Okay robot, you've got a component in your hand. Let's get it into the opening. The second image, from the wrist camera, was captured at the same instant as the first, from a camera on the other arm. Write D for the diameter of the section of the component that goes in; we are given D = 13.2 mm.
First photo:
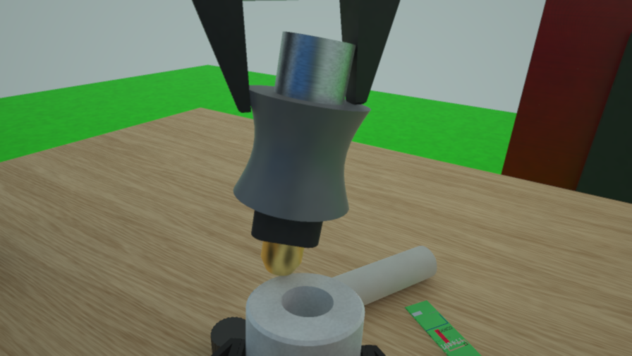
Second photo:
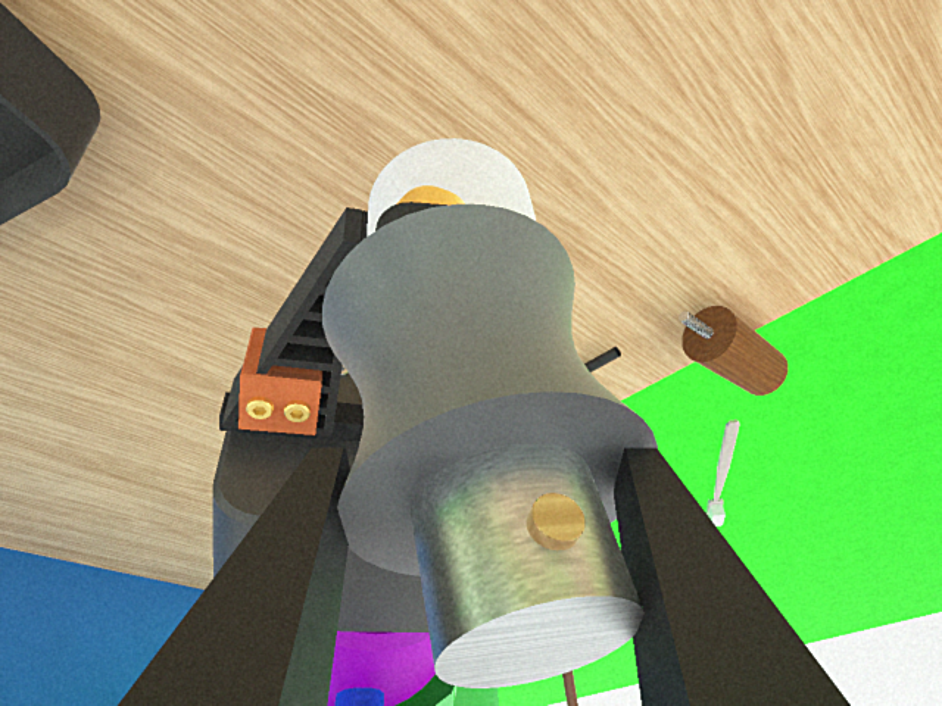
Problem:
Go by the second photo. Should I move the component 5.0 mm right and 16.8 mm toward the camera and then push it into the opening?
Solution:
Not yet. That move goes the wrong way. Tilt the component's tail end 7° left and 2° toward the camera, pivoting on its tip. Shift the component 5.0 mm right and 16.8 mm away from the camera. Then push it straight in.
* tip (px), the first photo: [279, 267]
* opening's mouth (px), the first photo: [307, 300]
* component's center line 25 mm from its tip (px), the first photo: [292, 195]
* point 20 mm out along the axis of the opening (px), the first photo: [311, 236]
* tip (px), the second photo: [425, 210]
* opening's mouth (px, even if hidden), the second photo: [460, 282]
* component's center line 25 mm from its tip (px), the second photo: [453, 313]
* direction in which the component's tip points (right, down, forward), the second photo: [-0.21, -0.71, 0.67]
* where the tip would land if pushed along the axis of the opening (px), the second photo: [425, 204]
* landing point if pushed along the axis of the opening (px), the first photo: [279, 272]
